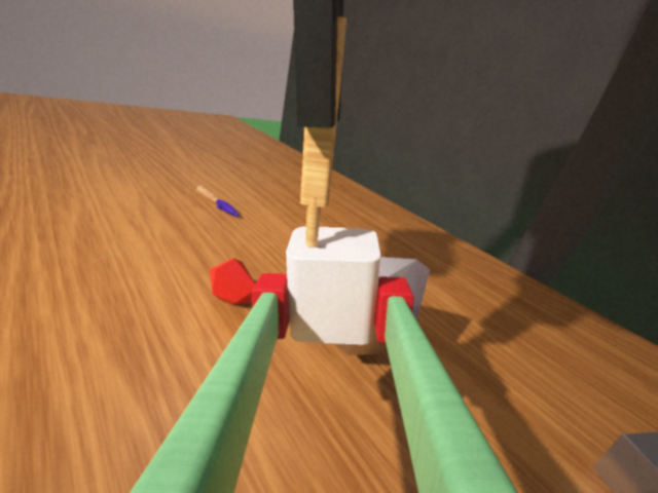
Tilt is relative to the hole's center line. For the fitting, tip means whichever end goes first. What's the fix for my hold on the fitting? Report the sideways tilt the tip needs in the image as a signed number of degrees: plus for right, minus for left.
4°

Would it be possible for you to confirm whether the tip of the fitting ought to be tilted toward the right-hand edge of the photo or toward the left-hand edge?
It ought to be tilted toward the right-hand edge.

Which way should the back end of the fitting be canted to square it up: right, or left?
It should be canted left.

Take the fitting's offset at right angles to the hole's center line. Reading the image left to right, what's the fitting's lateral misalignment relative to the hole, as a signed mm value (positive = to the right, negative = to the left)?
-3.8 mm
